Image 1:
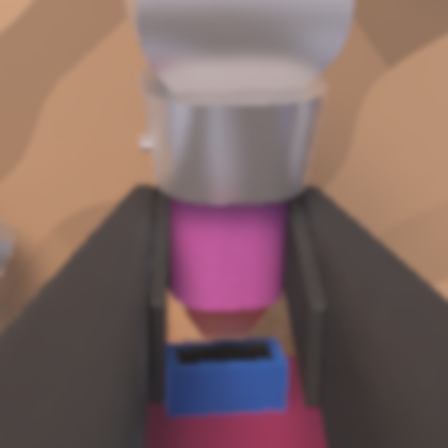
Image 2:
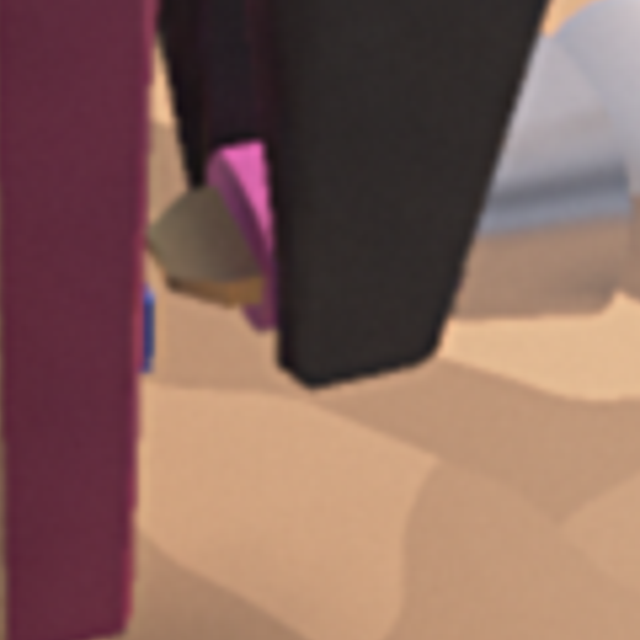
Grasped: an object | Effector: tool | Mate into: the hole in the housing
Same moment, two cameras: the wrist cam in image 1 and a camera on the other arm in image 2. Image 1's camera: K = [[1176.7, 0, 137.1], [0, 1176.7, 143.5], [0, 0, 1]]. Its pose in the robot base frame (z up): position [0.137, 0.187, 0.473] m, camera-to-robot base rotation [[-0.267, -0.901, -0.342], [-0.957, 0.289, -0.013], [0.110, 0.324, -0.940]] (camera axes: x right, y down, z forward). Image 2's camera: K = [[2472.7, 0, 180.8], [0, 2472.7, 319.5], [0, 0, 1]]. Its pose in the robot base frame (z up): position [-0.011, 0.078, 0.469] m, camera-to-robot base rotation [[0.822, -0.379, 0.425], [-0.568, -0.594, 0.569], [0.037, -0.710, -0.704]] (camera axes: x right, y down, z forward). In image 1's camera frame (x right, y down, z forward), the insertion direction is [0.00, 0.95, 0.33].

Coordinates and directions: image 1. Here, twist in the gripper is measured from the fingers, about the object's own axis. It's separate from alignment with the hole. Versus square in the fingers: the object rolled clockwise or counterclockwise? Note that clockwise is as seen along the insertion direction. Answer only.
counterclockwise
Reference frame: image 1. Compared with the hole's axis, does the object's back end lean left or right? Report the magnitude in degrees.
0°
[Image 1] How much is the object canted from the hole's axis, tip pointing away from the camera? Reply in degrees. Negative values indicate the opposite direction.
0
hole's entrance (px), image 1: (223, 353)
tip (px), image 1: (224, 334)
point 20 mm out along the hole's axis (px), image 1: (228, 201)
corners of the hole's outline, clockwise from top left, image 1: (178, 349), (264, 344), (270, 358), (182, 362)
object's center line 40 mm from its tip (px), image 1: (233, 10)
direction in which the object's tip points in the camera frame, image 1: [0.00, 0.94, 0.33]
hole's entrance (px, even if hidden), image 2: (122, 267)
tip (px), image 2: (156, 260)
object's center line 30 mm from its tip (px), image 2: (537, 179)
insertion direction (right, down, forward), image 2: [-0.95, 0.20, -0.26]
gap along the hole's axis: 2.6 mm
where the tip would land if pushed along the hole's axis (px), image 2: (122, 267)
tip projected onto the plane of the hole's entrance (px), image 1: (223, 353)
